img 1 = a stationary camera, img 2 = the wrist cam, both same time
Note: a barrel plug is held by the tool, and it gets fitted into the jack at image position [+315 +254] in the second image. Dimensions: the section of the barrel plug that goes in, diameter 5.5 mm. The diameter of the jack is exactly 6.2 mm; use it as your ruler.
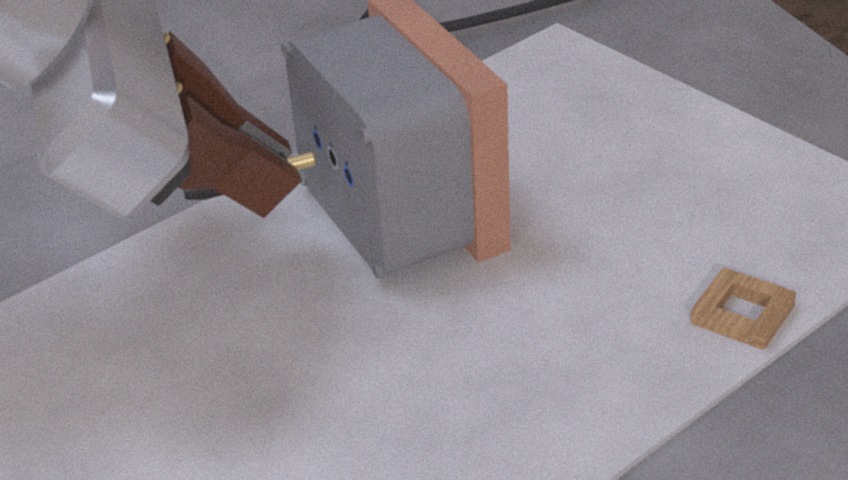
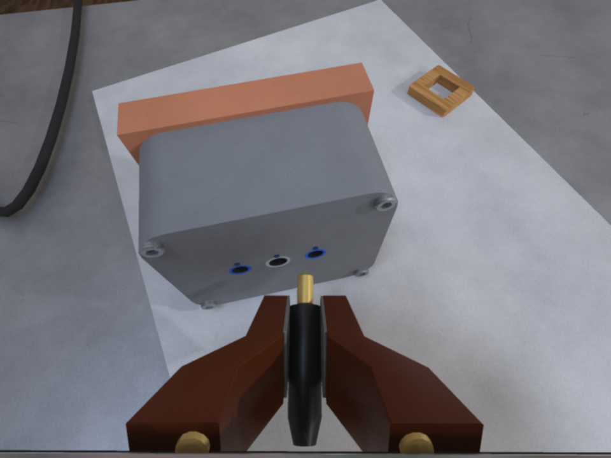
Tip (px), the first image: [315, 158]
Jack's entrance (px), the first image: [348, 176]
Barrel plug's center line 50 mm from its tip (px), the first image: [184, 191]
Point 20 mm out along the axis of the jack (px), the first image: [300, 192]
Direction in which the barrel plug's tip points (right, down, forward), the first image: [0.96, -0.25, 0.13]
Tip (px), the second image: [305, 274]
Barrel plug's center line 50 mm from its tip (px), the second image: [304, 443]
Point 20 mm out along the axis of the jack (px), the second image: [328, 304]
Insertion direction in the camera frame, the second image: [-0.21, -0.86, 0.46]
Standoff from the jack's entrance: 10 mm
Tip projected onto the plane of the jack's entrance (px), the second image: [299, 248]
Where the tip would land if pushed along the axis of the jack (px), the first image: [339, 150]
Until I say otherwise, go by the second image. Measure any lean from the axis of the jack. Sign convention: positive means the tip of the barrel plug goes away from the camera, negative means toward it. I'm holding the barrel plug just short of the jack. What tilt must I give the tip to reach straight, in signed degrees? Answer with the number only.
3
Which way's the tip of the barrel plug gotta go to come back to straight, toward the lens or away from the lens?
Away
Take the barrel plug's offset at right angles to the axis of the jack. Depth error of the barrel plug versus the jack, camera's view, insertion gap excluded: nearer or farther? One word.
nearer
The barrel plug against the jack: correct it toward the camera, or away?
away
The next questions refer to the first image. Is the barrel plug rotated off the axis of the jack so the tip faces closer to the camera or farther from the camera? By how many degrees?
Closer, 12°
